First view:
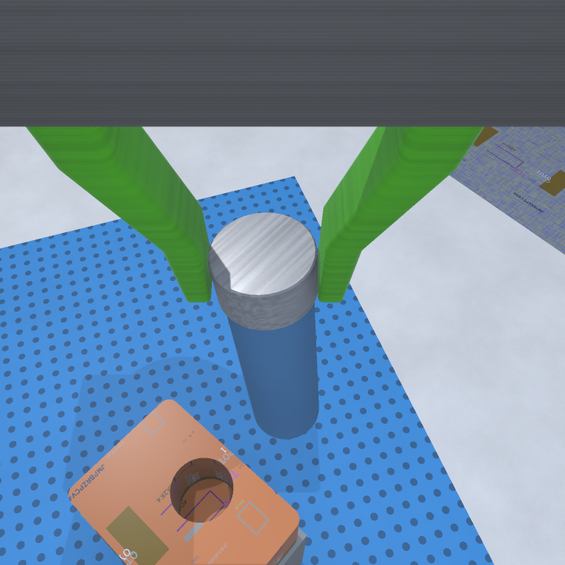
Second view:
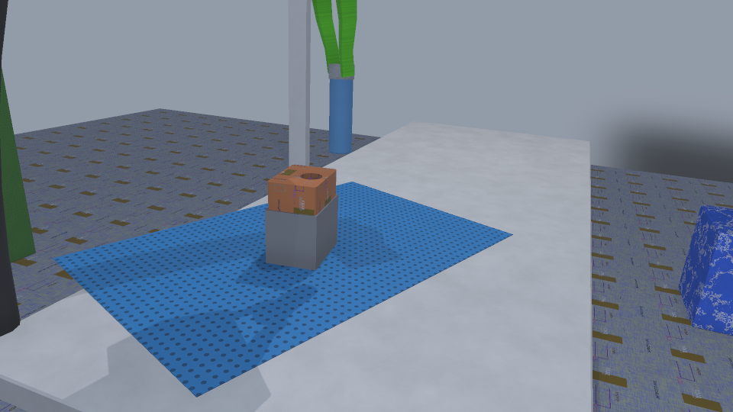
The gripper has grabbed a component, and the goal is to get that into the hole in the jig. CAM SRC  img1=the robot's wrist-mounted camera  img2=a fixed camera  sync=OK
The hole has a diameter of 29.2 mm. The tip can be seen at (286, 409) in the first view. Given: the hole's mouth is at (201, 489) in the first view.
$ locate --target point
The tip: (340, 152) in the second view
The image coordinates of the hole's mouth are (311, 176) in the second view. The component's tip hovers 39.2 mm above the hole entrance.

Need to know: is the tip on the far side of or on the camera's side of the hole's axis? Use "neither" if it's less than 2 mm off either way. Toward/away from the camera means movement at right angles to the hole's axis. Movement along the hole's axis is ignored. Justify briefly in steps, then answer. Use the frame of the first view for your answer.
The first view: tip at (286, 409), hole at (201, 489)
The second view: tip at (340, 152), hole at (311, 176)
Let g be the gap along the axis, d the offset away from the first view's camera, and s the offset to the right in the first view
s ≈ 42.0 mm
In the first view it looks 14.9 mm out along the axis: 0.29 g + 0.92 d - 0.25 s = 14.9
In the second view it looks 29.7 mm out along the axis: 0.96 g + 0.15 d - 0.24 s = 29.7
Solving: g = 39.0 mm, d = 15.3 mm
Answer: Far side

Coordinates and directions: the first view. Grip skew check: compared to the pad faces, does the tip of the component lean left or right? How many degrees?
4 deg right

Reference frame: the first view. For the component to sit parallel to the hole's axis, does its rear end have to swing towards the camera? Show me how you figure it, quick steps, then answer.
Tip at (286, 409)
50 mm back along its center line: (277, 350)
If it were straight, that would be at (288, 353)
The difference has a component of 4.4 px away from the camera
At about 2.51 px/mm, that's 4.4 / 2.51 = 1.8 mm
Its rear end leans asin(1.8 / 50) = 2° that way, so its tip points towards the camera
Answer: Yes
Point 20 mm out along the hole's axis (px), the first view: (196, 476)
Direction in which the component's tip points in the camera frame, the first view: [0.08, 0.59, 0.80]
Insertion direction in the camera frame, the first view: [0.00, 0.58, 0.82]
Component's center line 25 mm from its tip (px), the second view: (340, 132)
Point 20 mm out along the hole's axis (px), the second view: (311, 161)
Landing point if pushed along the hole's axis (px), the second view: (339, 183)
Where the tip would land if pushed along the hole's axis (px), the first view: (285, 441)
